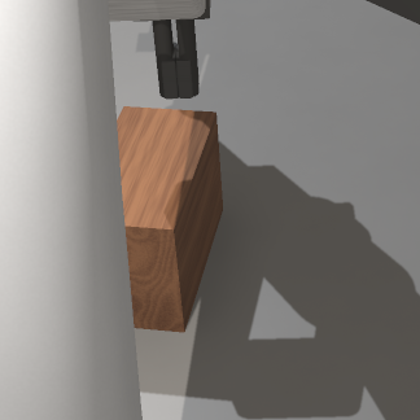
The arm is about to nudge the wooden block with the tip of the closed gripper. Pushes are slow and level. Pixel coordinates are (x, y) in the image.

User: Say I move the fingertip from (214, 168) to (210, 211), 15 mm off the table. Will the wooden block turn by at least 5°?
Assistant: Yes.
